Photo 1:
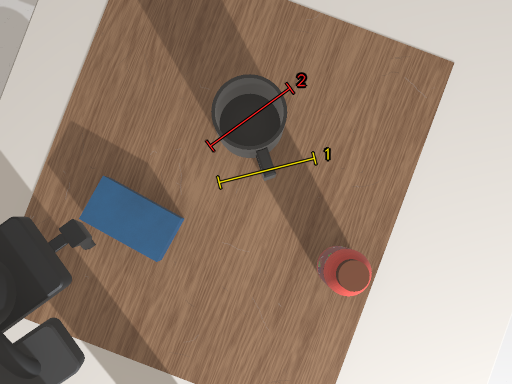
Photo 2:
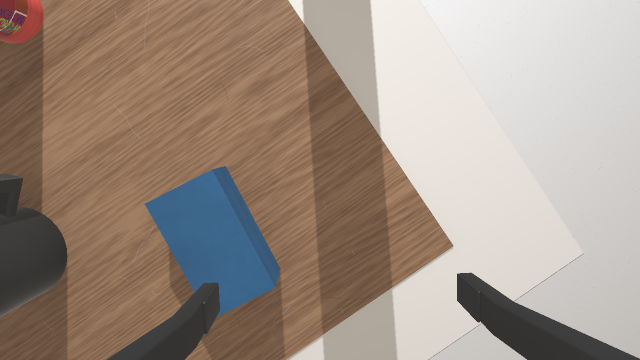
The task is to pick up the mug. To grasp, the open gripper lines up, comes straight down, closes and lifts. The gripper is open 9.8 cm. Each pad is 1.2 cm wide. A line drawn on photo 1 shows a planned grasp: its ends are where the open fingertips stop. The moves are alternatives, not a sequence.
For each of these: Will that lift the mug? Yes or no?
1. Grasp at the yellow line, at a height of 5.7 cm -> Yes
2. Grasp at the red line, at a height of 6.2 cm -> Yes
